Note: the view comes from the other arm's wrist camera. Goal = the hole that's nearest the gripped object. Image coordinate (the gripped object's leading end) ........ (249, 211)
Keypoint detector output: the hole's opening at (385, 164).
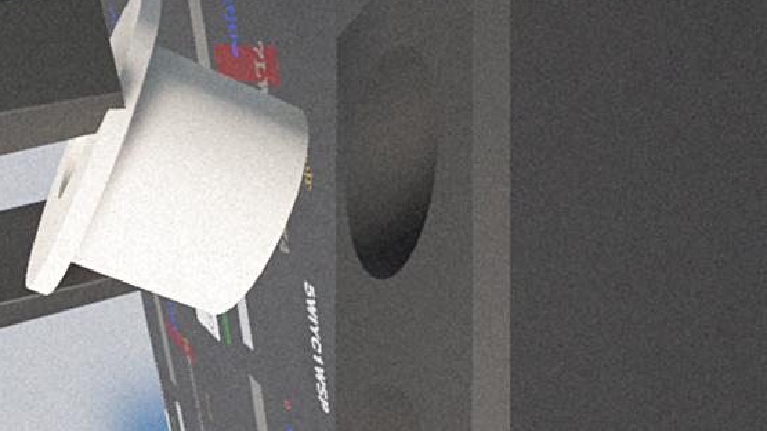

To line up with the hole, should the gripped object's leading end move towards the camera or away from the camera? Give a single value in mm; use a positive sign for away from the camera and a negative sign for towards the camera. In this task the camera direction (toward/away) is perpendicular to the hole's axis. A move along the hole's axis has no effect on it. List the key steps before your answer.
Leading end at (249, 211), hole at (385, 164)
Gap along the axis ≈ 16.4 mm
Pushed straight in, it lands at (394, 215)
Its miss has a component of 12.9 px towards the camera
Scale that way ≈ 3.44 px/mm
Offset = 12.9 / 3.44 = 3.8 mm
Answer: 3.8
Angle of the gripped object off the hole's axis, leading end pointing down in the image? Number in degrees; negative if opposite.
20
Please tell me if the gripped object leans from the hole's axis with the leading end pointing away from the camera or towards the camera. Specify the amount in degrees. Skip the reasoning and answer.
Away, 5 degrees
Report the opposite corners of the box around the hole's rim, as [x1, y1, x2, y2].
[346, 44, 437, 279]
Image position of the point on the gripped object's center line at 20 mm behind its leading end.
(79, 142)
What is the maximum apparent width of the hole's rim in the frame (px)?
237 px
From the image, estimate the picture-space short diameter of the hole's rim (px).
89 px
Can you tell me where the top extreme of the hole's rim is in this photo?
(395, 45)
